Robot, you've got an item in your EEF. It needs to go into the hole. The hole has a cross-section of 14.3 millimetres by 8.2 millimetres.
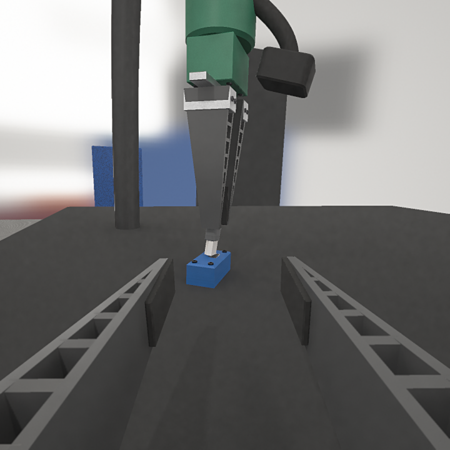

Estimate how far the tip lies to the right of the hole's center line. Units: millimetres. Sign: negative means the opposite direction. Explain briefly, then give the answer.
Tip at [209, 254], hole at [214, 255]
Gap along the axis ≈ 1.4 mm
Pushed straight in, it lands at [209, 255]
Its miss has a component of 4.2 px left
Scale that way ≈ 1.01 px/mm
Offset = 4.2 / 1.01 = 4.2 mm
Final answer: -4.2
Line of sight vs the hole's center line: 73°
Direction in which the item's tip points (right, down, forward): [-0.15, 0.99, 0.08]
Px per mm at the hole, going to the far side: 0.3
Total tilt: 9°
